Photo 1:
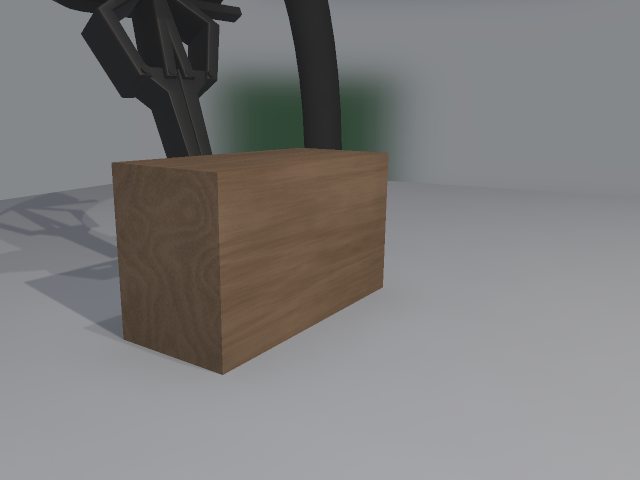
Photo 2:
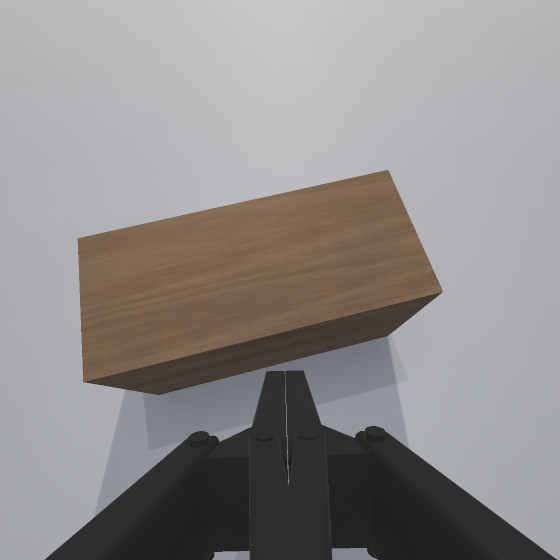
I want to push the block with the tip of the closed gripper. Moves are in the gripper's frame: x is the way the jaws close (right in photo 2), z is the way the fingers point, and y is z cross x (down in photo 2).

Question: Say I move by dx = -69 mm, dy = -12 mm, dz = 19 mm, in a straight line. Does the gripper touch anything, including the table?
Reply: Yes.
